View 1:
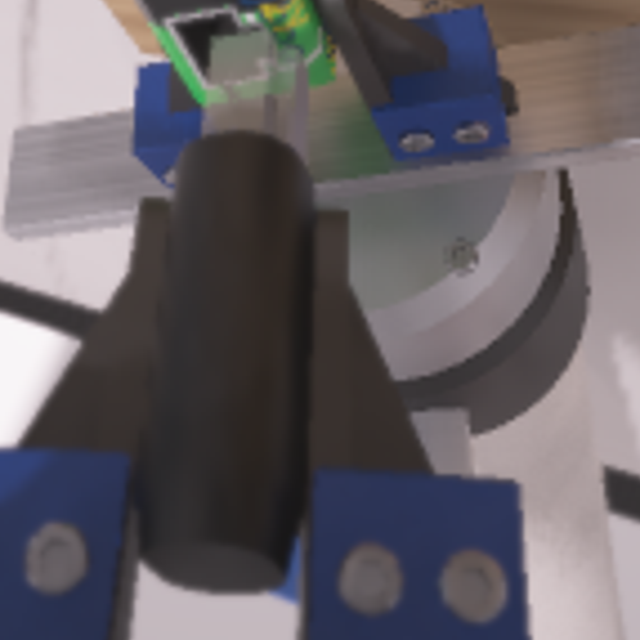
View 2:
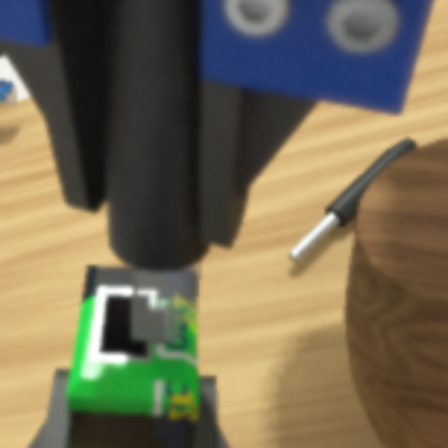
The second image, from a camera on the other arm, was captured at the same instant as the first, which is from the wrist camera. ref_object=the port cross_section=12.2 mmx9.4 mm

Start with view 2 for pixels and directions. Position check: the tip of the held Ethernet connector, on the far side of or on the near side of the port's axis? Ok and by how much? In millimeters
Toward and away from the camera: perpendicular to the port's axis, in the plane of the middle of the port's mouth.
0.3 mm to the near side

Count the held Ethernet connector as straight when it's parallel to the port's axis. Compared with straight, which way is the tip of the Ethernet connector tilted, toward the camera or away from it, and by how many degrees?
Toward the camera, 3°

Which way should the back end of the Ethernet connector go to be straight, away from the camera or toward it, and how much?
Toward the camera, 3 degrees.

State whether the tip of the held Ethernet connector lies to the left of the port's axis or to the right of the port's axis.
Right

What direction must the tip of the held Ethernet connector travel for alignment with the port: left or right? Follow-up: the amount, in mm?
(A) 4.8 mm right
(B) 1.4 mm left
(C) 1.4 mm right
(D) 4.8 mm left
D
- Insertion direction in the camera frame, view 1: [0.03, -0.77, 0.63]
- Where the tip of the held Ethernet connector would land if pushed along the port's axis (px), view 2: (157, 326)
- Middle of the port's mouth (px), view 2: (124, 323)
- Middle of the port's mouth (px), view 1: (218, 49)
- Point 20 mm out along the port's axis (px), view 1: (206, 198)
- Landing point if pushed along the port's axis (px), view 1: (258, 43)
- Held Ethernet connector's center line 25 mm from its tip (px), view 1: (240, 259)
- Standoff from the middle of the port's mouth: 3.3 mm
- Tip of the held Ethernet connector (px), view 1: (256, 65)
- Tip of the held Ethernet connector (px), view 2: (157, 311)
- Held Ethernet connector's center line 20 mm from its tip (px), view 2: (161, 201)

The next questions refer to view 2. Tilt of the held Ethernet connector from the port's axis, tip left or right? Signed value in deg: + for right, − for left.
0

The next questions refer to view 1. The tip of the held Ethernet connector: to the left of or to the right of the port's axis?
Right
